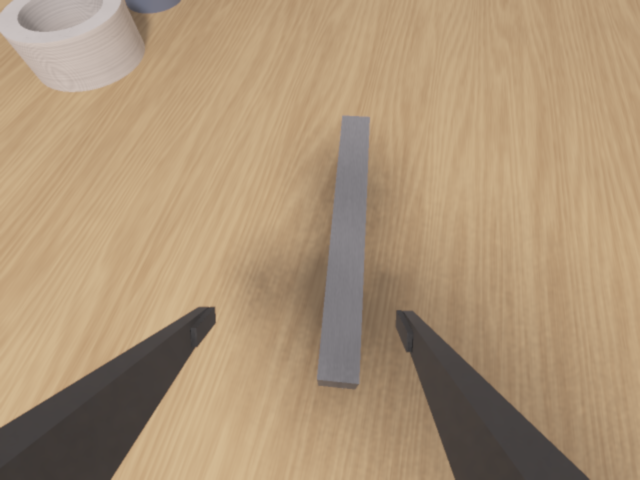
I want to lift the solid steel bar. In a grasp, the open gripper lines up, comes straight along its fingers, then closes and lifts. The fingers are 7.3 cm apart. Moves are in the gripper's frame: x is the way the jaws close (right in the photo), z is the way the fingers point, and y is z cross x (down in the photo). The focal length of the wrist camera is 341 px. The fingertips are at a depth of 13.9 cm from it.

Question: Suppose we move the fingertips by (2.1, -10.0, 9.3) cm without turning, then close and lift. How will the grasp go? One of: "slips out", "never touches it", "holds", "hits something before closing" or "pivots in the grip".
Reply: never touches it

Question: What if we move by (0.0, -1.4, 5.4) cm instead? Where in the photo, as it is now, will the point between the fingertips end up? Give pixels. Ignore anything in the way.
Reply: (312, 253)

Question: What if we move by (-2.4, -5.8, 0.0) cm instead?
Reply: (241, 169)

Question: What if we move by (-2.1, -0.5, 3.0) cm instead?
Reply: (267, 281)

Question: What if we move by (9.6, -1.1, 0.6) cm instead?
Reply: (541, 290)

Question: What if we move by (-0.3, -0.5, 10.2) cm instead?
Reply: (312, 249)

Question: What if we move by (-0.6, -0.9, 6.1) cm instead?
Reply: (302, 257)

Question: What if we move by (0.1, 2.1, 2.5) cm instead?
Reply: (310, 336)

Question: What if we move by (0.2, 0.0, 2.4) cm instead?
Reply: (313, 295)
